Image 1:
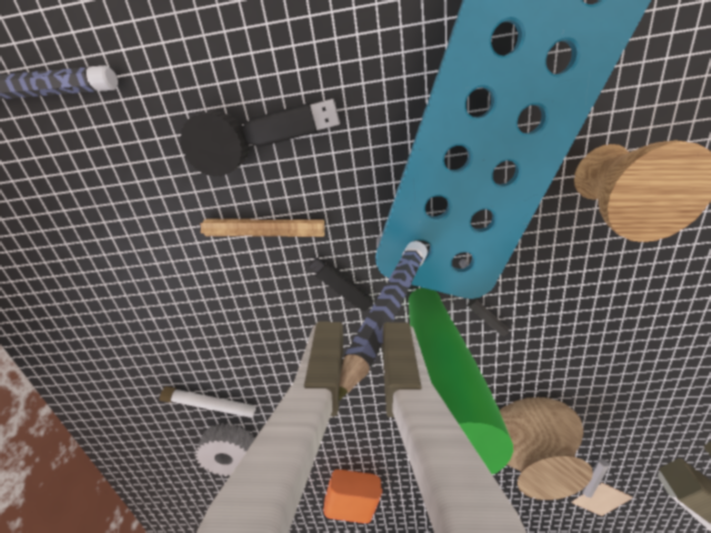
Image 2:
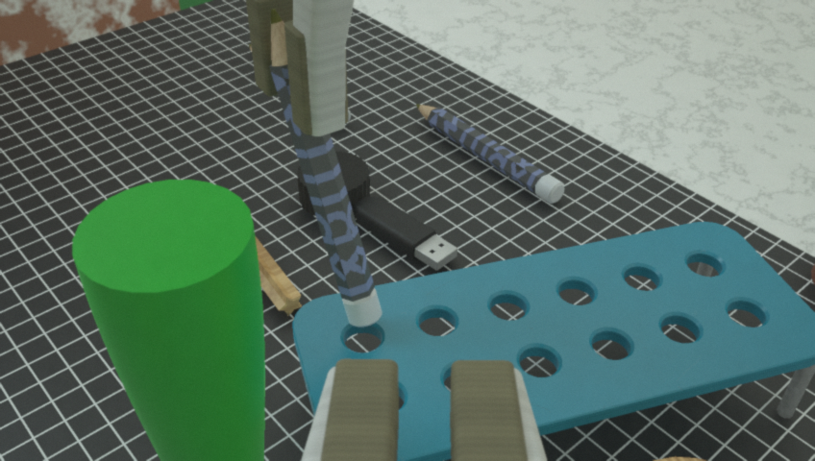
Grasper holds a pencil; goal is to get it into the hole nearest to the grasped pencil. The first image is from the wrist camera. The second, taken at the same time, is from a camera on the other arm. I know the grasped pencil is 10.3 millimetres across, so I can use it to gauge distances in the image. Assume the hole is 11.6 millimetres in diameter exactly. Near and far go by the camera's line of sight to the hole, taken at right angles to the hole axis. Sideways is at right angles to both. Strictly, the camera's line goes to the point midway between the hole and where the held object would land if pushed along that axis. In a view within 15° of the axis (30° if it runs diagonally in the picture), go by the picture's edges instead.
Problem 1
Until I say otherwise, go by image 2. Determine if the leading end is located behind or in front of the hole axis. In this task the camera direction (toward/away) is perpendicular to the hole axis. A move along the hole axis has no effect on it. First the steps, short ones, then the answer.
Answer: Image 2: leading end at (366, 319), hole at (362, 336)
Image 1: leading end at (417, 249), hole at (419, 251)
Let g be the gap along the axis, d the offset away from image 2's camera, and s the offset to the right in image 2
s ≈ 1.2 mm
In image 2 it looks 4.9 mm out along the axis: 0.68 g + 0.73 d = 4.9
In image 1 it looks -1.1 mm out along the axis: 0.45 g - 0.69 d - 0.57 s = -1.1
Solving: g = 3.9 mm, d = 3.1 mm
=> behind
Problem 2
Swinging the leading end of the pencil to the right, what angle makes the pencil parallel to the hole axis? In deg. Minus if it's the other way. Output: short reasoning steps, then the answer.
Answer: Leading end at (366, 319)
50 mm back along its center line: (319, 165)
If it were straight, that would be at (362, 185)
The difference has a component of 43.5 px to the left
At about 3.76 px/mm, that's 43.5 / 3.76 = 11.6 mm
Its rear end leans asin(11.6 / 50) = 13° that way, so its leading end points to the right
=> -13
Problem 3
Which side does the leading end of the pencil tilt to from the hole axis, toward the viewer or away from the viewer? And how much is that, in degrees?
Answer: 17 deg toward
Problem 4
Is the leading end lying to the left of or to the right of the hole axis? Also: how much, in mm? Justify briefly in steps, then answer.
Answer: Leading end at (366, 319), hole at (362, 336)
Gap along the axis ≈ 3.9 mm
Pushed straight in, it lands at (366, 328)
Its miss has a component of 4.0 px to the right
Scale that way ≈ 3.34 px/mm
Offset = 4.0 / 3.34 = 1.2 mm
=> 1.2 mm right
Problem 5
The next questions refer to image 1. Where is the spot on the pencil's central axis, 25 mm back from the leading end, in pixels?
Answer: (403, 275)
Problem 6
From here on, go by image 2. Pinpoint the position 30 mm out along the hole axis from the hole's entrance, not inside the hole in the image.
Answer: (360, 261)
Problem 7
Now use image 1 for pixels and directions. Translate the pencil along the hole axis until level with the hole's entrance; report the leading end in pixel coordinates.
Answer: (416, 246)
